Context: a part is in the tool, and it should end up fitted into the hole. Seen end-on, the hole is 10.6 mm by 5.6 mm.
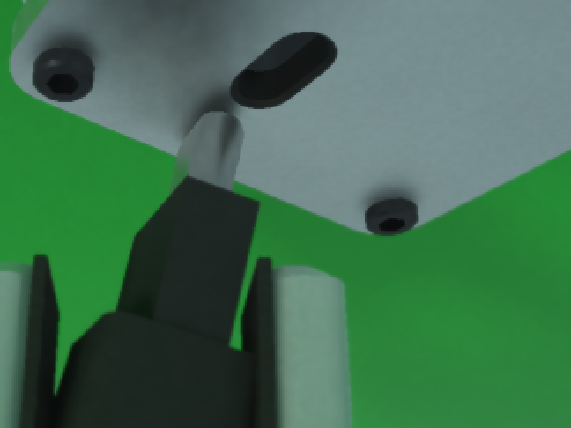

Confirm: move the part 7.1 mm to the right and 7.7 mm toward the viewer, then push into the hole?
No. Tilt the part's rear end 12° to the right and 3° toward the viewer, pivoting on its tip. Roll it 15° clockwise, as seen from its rear end. Then make that move, and push it straight in.

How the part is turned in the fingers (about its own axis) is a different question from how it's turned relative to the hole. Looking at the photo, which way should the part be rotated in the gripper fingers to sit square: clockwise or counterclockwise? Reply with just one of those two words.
counterclockwise

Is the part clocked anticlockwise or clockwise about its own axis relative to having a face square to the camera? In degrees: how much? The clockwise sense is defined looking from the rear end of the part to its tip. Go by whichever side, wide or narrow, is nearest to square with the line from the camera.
clockwise, 16°

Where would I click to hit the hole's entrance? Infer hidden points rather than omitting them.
(281, 72)

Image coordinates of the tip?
(212, 134)

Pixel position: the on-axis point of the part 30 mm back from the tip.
(151, 393)

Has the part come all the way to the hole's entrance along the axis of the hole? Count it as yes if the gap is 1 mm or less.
yes

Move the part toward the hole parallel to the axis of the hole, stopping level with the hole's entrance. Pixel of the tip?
(212, 127)
